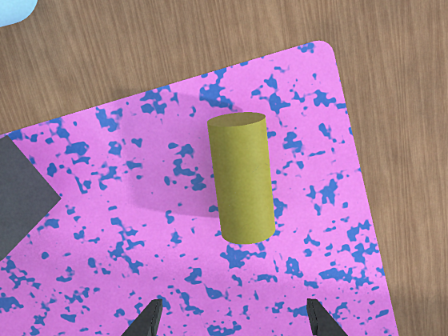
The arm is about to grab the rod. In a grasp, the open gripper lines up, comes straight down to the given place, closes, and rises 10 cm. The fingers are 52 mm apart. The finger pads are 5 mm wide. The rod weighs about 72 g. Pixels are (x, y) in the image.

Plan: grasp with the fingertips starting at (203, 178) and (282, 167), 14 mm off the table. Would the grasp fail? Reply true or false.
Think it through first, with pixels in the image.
Way in: clear.
The fingers overlap it by 23 mm from their tips.
Width at the pads: 36 mm
Once gripped, the pads press on it head-on.
Weight: about 72 g
Center of mass: (242, 176), 1 mm horizontally from the middle of where it's gripped
The pads can hold that.
Answer: false
